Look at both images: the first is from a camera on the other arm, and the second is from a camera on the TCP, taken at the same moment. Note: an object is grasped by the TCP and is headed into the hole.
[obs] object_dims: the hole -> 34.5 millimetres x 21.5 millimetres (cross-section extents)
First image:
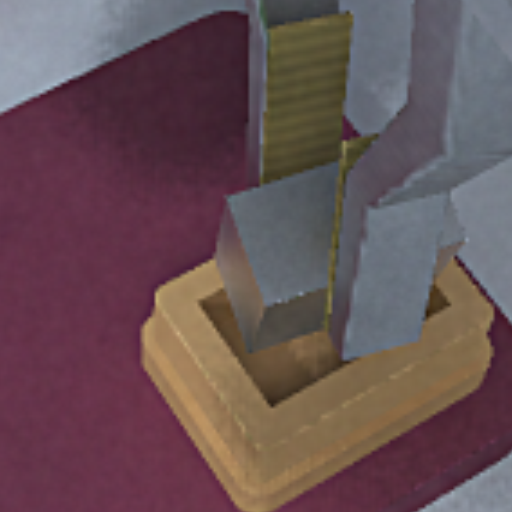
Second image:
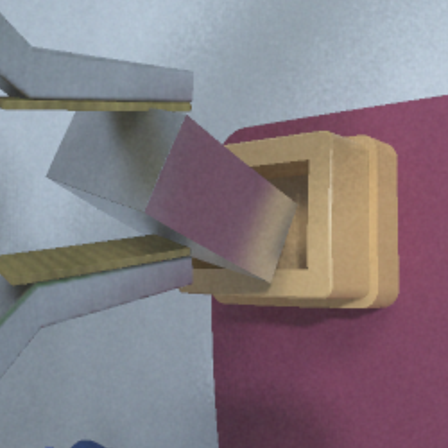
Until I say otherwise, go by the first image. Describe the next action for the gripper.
Swing the object's rear end 4° left and 16° away from the camera, pivoting on its leading end. Twist it 12° counterclockwise, as seen from its rear end. Move the object 0.21 cm towards the camera. Then push it straight in.
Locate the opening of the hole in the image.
(324, 303)
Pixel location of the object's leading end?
(318, 276)
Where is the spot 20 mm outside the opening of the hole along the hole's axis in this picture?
(336, 240)
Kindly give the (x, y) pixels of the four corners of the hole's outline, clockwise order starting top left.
(196, 302), (374, 206), (451, 304), (271, 408)
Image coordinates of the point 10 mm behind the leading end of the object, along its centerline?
(325, 262)
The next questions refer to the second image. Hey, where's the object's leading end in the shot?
(229, 228)
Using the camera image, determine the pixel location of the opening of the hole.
(244, 217)
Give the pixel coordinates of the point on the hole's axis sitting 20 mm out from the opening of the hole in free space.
(173, 204)
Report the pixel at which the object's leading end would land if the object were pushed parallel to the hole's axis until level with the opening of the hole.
(243, 230)
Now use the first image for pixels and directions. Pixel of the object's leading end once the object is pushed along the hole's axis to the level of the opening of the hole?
(316, 290)
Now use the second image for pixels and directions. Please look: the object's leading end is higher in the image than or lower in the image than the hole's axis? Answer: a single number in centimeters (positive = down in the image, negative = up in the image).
0.26
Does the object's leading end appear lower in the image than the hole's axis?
yes
